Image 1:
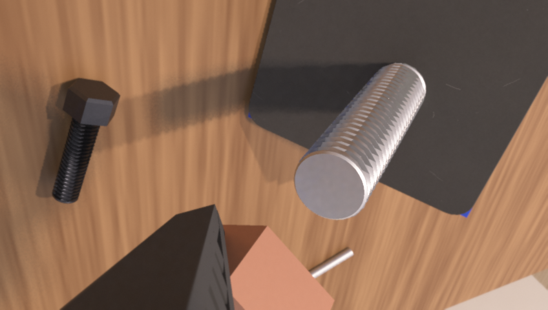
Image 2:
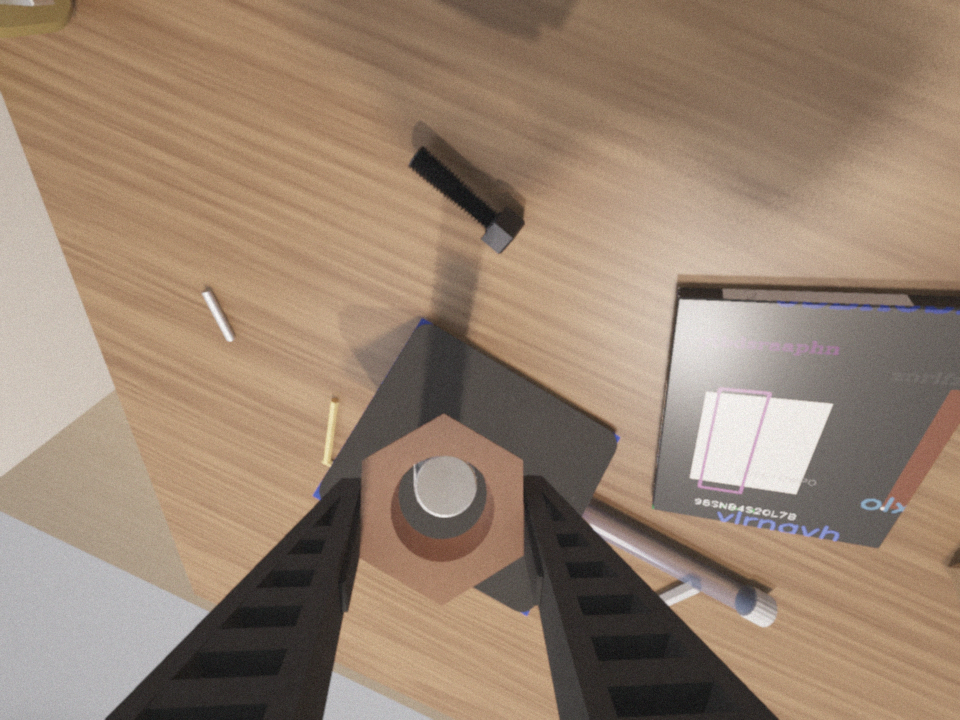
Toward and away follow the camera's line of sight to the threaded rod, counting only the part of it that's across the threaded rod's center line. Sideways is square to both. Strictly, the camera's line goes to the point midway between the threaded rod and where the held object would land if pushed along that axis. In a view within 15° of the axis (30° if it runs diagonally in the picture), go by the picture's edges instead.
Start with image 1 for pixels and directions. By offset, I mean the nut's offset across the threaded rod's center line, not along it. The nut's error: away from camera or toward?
Away from the camera.
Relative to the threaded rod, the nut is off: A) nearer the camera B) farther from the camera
B
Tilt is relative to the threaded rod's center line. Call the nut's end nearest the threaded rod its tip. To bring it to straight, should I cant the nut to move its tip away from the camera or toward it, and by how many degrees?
Tip away from the camera, 3°
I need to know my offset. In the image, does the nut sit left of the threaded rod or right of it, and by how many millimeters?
Left of it, 0.9 mm
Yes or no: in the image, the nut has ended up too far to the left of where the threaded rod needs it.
Yes
